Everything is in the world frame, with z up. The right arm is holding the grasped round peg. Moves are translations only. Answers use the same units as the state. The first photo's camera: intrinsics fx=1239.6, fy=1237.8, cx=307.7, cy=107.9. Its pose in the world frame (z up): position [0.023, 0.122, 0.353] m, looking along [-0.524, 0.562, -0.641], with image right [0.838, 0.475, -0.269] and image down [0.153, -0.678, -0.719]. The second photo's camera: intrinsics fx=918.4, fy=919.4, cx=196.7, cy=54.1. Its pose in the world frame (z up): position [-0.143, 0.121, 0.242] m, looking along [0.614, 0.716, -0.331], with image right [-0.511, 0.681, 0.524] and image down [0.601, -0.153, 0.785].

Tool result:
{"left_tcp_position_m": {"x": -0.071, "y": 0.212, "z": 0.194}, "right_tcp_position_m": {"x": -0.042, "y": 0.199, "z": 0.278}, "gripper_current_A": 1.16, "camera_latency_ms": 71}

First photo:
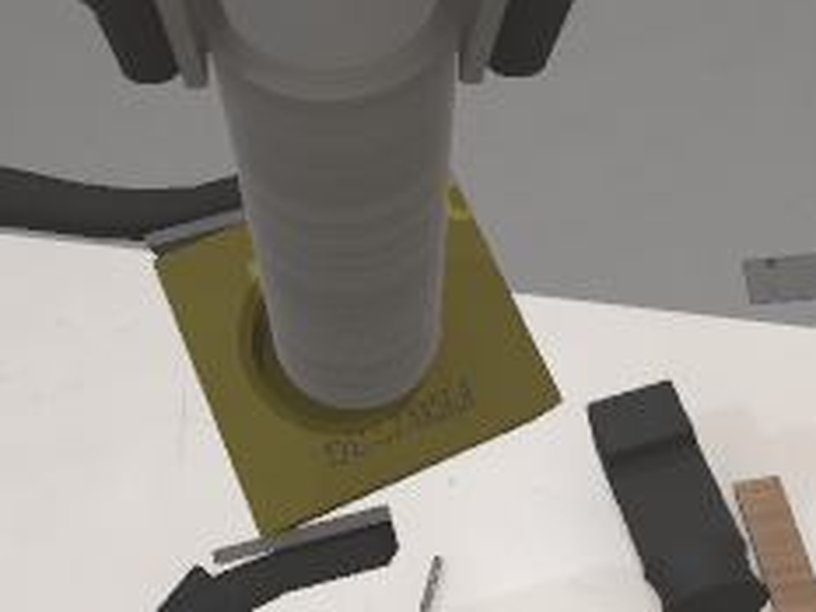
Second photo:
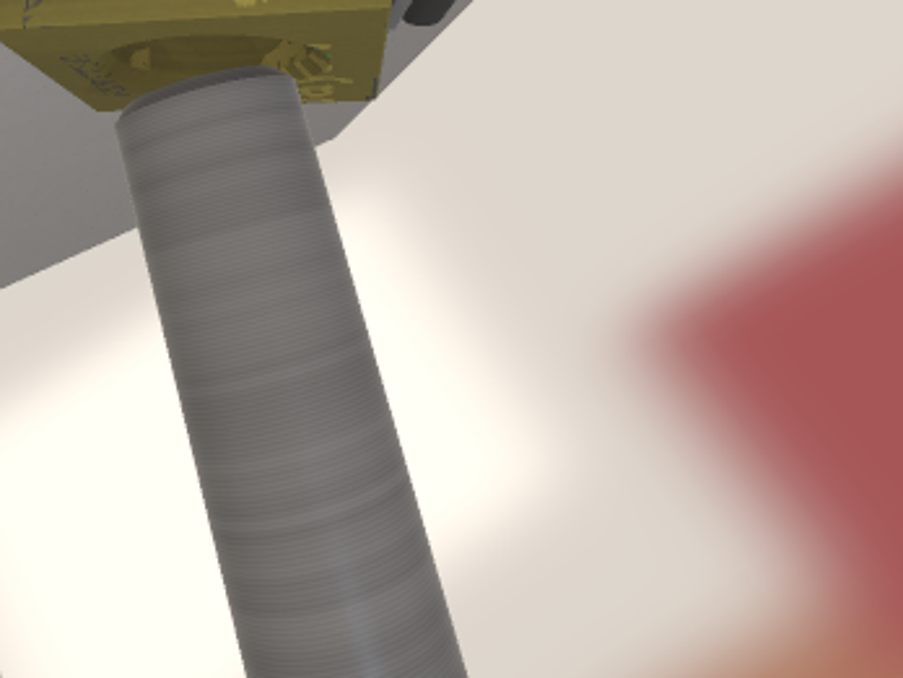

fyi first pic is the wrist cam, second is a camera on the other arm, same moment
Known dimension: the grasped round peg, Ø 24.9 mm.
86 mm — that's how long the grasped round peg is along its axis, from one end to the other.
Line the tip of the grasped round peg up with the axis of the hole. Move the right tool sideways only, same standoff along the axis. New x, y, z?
{"x": -0.045, "y": 0.198, "z": 0.279}
